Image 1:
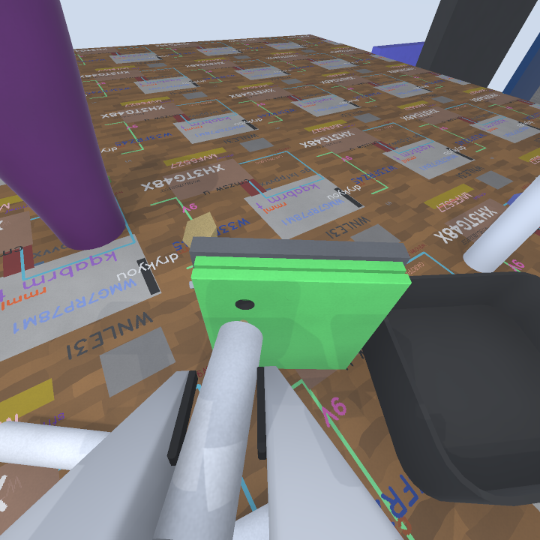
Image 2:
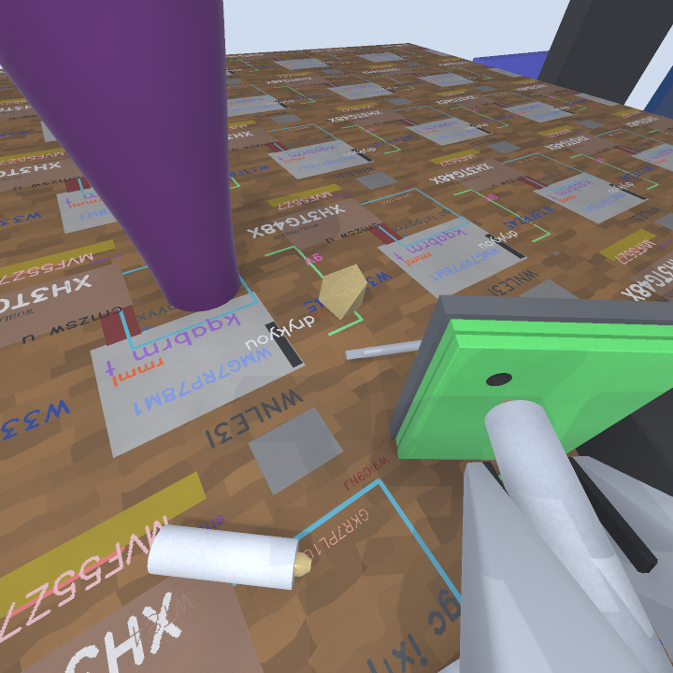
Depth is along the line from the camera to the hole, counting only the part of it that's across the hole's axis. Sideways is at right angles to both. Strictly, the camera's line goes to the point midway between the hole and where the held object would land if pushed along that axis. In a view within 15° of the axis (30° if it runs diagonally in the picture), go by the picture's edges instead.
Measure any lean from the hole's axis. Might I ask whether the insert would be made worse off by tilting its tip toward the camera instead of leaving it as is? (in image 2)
No
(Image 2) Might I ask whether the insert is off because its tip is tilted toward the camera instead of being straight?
No
